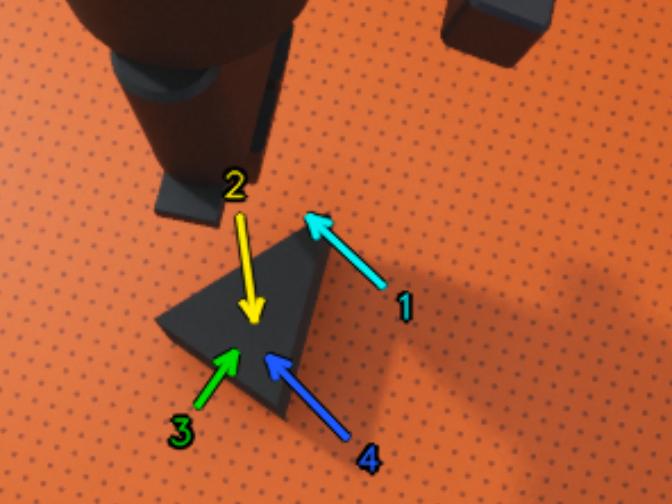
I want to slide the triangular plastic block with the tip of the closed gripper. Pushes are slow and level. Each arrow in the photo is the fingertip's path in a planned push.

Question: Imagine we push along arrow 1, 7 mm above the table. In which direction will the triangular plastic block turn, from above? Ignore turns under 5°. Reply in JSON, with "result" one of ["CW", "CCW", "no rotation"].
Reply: {"result": "CCW"}
